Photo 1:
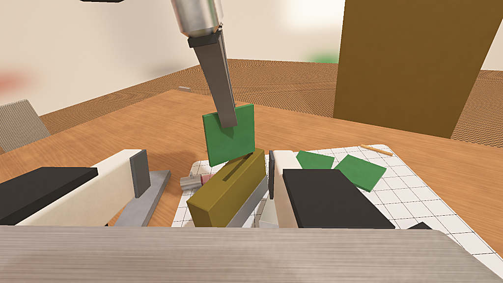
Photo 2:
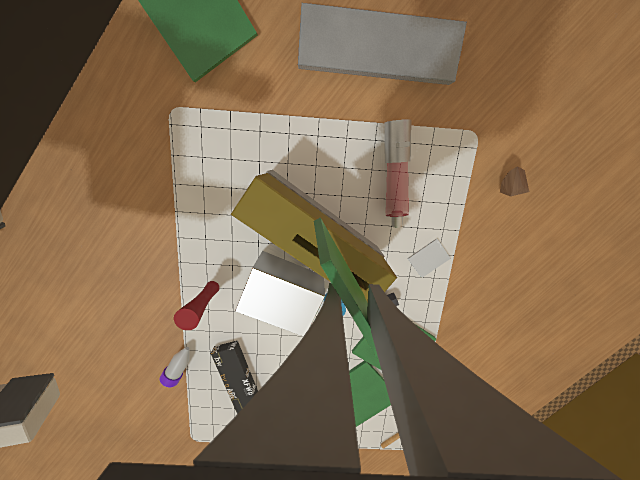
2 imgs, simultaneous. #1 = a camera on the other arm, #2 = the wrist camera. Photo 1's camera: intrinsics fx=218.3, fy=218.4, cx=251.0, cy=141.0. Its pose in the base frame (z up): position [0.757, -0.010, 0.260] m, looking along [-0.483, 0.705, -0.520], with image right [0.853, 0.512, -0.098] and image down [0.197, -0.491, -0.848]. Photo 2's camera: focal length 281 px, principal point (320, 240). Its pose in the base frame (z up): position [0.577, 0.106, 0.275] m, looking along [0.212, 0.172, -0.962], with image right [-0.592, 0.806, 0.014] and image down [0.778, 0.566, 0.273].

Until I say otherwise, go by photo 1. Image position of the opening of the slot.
(238, 165)

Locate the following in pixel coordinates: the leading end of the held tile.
(233, 158)

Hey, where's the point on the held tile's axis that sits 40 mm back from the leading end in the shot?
(230, 127)

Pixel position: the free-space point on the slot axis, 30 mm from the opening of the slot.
(235, 143)

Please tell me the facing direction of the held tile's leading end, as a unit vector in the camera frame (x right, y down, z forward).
[0.03, 0.88, 0.47]

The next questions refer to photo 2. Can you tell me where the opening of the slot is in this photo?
(332, 263)

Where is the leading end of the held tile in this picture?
(340, 259)

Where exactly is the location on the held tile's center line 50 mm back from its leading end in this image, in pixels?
(354, 304)

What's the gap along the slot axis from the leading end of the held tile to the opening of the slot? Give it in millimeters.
8.2 mm

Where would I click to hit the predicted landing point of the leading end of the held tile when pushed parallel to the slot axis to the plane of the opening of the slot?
(339, 255)

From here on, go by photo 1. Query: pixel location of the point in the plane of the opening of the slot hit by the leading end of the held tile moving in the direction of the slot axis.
(234, 163)

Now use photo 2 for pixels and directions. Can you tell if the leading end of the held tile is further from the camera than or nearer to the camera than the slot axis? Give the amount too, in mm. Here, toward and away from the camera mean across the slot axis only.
nearer, 4.7 mm

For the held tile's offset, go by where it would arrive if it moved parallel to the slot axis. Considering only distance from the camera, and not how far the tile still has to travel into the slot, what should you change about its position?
Move it farther from the camera

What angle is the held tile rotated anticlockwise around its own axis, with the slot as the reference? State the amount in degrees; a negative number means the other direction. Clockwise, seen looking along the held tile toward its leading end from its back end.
-25

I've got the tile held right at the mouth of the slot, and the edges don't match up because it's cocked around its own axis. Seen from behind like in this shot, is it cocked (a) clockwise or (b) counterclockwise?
a

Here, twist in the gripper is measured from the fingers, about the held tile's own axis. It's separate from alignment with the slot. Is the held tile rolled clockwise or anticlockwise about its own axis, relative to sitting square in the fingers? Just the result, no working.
anticlockwise

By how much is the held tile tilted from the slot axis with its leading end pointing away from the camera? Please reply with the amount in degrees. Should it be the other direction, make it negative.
-5
